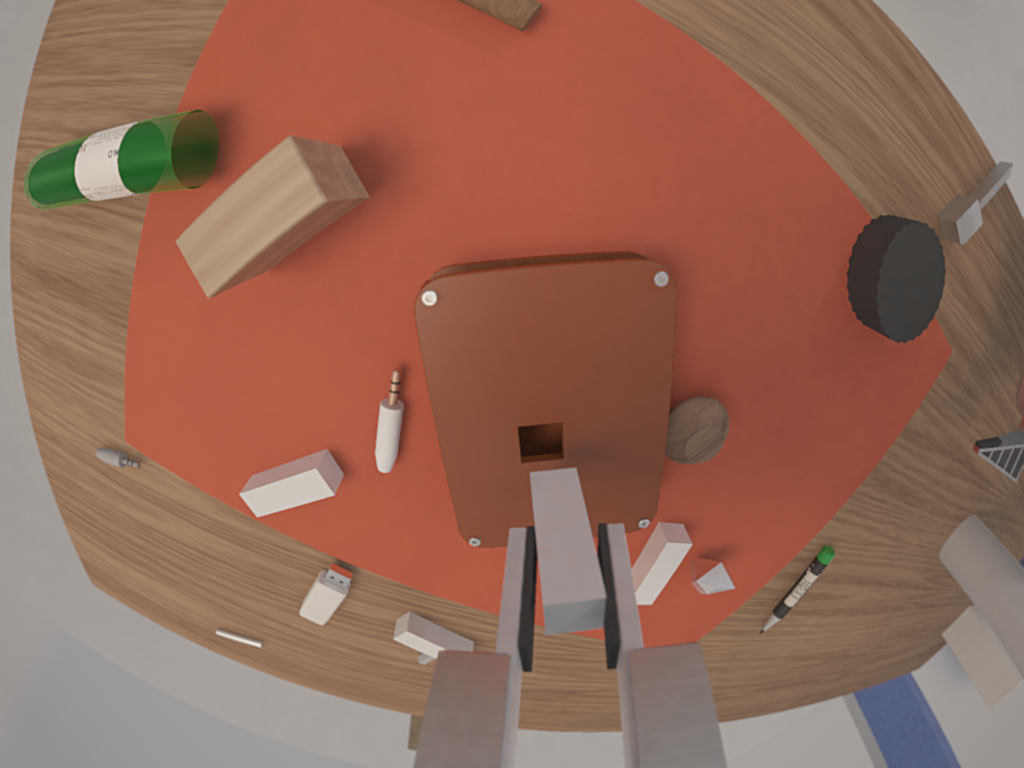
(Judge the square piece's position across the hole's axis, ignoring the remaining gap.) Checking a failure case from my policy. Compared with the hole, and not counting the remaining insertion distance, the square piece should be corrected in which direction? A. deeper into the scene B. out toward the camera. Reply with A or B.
B
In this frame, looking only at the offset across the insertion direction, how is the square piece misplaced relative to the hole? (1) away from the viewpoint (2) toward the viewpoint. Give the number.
1
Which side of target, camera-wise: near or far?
Far.
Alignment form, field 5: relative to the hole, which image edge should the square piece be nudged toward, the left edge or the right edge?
Left edge
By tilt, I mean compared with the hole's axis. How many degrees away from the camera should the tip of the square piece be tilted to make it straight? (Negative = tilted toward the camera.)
2°
